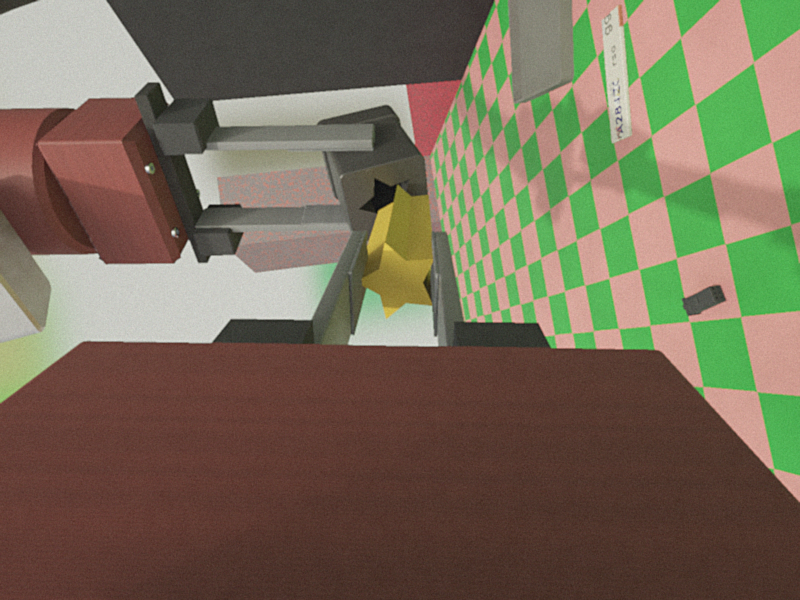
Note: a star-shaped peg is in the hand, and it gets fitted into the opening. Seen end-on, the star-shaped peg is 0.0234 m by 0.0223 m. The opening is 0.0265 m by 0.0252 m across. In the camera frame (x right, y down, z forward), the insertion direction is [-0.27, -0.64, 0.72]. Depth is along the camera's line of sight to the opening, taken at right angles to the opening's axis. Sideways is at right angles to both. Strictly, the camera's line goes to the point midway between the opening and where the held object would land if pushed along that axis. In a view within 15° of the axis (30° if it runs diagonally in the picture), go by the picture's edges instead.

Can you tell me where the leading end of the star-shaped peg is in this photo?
[406, 211]
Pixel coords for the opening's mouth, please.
[388, 201]
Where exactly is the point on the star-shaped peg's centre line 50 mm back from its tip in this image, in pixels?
[402, 243]
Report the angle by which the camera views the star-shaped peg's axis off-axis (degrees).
13°
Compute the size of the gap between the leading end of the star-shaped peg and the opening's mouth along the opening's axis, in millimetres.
6.2 mm
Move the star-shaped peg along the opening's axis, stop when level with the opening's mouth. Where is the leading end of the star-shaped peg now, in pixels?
[402, 204]
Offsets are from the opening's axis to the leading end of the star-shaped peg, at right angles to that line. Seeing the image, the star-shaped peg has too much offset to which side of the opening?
The right
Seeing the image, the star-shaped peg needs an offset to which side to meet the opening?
The left
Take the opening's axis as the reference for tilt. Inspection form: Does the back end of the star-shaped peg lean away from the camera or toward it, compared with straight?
The back end leans 24° toward the camera.
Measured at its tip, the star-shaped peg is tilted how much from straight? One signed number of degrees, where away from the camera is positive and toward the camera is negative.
+24°
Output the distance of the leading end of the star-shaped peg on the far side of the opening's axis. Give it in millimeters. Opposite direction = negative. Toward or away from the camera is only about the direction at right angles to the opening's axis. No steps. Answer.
5.0
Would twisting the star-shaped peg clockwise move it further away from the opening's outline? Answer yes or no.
Yes
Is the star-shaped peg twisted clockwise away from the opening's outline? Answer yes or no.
Yes
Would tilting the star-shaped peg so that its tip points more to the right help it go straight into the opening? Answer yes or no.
no
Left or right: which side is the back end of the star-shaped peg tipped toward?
Left
